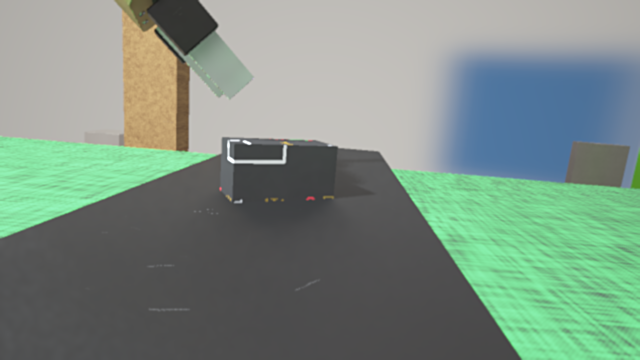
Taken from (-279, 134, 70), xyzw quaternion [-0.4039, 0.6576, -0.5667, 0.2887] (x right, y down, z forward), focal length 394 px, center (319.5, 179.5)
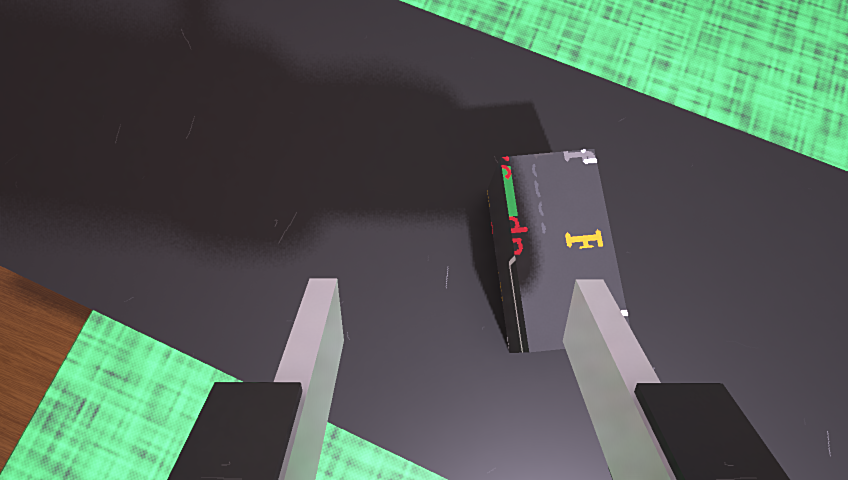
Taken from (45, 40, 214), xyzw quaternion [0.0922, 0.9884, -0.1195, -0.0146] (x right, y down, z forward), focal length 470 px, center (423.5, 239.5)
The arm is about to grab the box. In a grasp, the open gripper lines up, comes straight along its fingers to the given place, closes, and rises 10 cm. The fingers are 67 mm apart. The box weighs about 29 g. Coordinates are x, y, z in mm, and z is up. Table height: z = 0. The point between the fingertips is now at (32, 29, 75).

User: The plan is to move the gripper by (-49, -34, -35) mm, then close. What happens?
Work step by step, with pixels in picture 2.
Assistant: Open fingertips: (468, 208) and (640, 209)
Their height above the table: 40 mm
Way in: clear.
The fingers overlap it by 11 mm from their tips.
Width at the pads: 39 mm
Once gripped, the pads press on it about 5° from head-on.
Weight: about 29 g
Center of mass: (549, 255)
The pads can hold that.
Answer: It's held firmly, and lifts cleanly.
